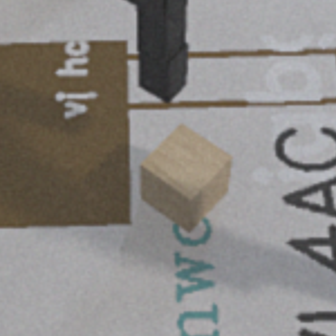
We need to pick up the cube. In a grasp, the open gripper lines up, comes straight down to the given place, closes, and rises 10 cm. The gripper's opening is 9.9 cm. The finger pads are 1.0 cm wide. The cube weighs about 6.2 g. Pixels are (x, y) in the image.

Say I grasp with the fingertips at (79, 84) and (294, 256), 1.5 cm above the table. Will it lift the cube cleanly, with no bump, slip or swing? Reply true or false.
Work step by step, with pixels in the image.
Way in: clear.
The fingers overlap it by 0.6 cm from their tips.
Width at the pads: 2.1 cm
Once gripped, the pads press on it head-on.
Weight: about 6.2 g
Center of mass: (185, 178), 0.0 cm horizontally from the middle of where it's gripped
The pads can hold that.
Answer: true
